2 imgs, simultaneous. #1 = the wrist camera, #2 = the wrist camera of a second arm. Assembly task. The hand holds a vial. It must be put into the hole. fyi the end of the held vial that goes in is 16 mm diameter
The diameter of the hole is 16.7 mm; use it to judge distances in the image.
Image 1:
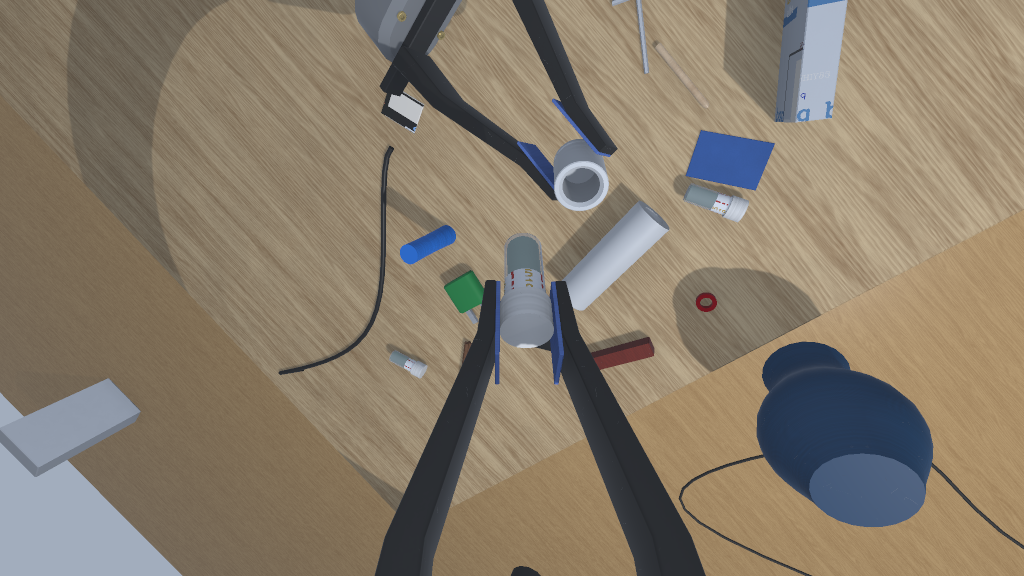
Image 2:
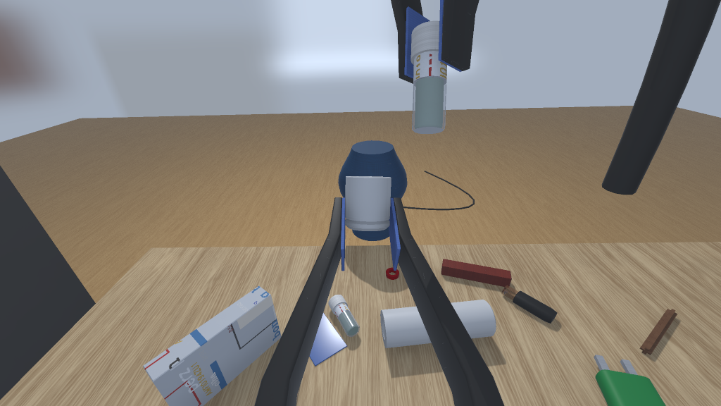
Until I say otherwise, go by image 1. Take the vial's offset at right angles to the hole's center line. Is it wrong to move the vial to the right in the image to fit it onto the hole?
No

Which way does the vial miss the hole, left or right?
left

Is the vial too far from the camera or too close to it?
Too far from the camera, by 14.9 mm.

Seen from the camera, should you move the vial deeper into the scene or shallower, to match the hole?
Shallower

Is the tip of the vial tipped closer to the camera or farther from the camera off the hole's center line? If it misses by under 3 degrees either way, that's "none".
closer

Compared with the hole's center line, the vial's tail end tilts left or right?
right

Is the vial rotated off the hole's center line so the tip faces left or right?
left
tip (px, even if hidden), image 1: (522, 246)
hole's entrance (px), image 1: (581, 187)
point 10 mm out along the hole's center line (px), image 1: (582, 198)
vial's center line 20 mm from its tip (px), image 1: (524, 277)
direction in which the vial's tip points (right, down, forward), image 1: [-0.01, -0.71, 0.71]
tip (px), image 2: (428, 130)
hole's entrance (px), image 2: (368, 176)
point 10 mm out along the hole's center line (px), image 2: (368, 157)
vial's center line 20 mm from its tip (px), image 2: (429, 90)
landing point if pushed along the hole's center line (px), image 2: (425, 178)
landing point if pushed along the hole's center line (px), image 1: (525, 218)

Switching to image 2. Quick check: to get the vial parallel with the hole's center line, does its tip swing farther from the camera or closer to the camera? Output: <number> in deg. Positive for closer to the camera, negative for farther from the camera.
-6

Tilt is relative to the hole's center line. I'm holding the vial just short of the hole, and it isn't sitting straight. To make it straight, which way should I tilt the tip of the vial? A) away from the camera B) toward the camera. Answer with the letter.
A
